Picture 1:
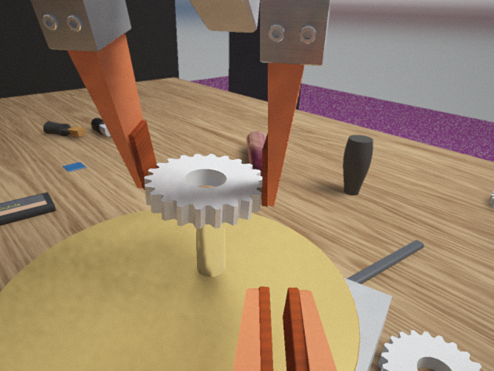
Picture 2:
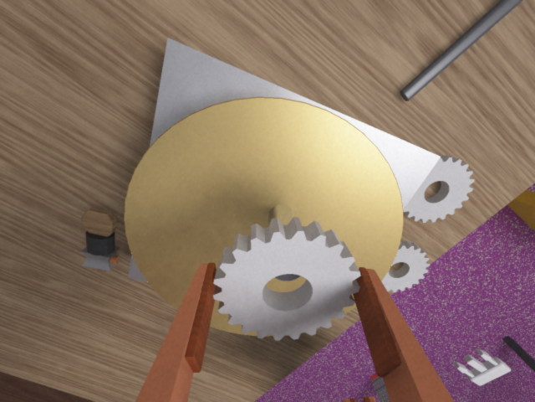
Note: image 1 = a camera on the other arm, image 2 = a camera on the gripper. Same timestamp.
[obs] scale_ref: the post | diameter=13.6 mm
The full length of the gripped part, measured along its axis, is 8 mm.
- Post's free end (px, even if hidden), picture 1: (209, 195)
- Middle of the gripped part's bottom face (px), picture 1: (205, 195)
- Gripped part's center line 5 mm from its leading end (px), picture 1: (206, 184)
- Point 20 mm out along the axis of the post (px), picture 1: (208, 151)
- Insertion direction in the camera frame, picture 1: [-0.03, 0.89, 0.45]
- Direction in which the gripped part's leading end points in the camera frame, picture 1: [-0.07, 0.88, 0.47]
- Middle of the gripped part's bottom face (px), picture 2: (284, 275)
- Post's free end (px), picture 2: (287, 267)
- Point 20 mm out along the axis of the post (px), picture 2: (292, 314)
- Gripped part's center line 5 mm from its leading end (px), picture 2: (286, 285)
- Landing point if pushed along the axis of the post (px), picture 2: (284, 272)
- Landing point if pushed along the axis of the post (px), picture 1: (205, 197)
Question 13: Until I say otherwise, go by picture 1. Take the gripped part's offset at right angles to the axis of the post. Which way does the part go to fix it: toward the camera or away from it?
Away from the camera, 2.4 mm.
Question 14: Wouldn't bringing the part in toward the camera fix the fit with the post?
No
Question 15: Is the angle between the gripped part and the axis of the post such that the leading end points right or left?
Left
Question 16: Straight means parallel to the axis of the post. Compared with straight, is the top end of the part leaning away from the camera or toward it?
Toward
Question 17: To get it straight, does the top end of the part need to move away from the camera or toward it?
Away
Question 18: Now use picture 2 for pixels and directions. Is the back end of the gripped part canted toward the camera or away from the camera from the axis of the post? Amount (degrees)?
1° away
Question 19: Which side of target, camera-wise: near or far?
Far.
